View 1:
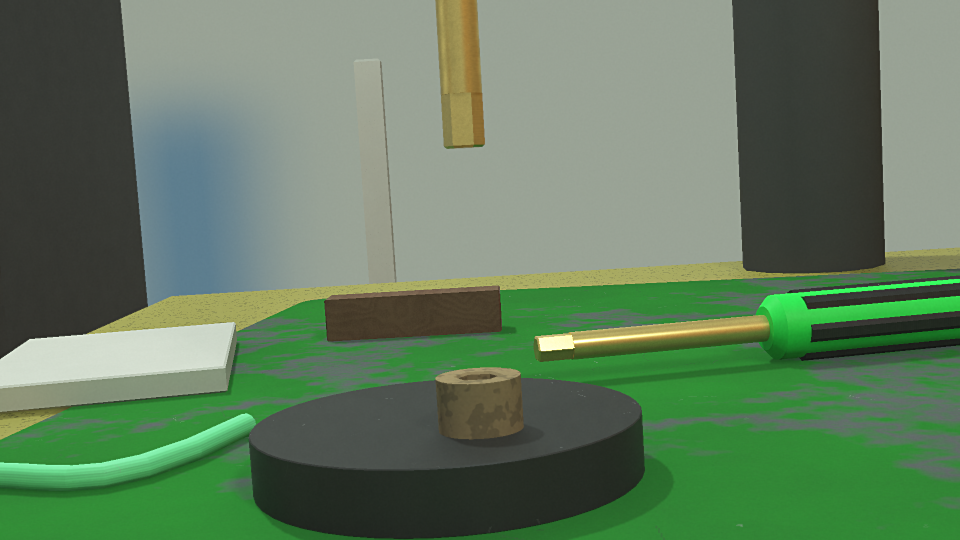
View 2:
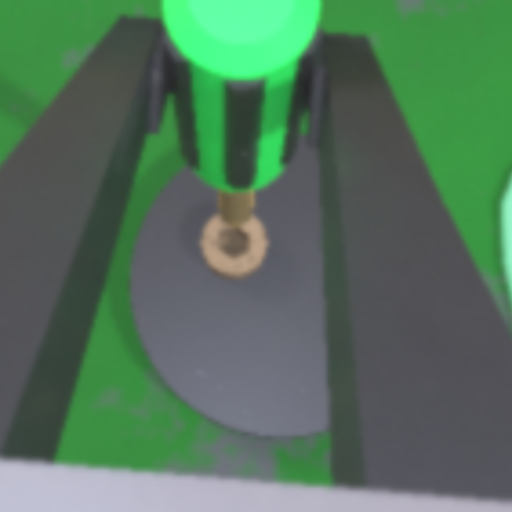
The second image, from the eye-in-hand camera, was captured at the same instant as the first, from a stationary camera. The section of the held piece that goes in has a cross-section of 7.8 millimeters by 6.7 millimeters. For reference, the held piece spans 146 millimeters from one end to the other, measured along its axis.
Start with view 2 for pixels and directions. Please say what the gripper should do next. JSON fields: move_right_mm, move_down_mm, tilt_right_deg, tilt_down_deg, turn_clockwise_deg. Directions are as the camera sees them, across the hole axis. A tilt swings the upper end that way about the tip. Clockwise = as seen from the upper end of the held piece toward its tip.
{"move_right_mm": 0.0, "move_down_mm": -0.3, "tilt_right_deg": 0, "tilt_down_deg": 0, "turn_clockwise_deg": 0}
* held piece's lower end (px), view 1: (464, 147)
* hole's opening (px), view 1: (477, 375)
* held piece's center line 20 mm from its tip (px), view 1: (458, 39)
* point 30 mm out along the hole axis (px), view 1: (468, 218)
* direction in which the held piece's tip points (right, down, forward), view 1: [0.06, 0.99, 0.09]
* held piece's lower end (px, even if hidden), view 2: (235, 211)
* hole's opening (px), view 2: (234, 242)
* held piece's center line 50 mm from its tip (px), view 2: (236, 164)
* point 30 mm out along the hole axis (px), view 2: (235, 220)
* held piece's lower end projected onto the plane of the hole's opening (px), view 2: (234, 243)
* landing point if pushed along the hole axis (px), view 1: (478, 375)
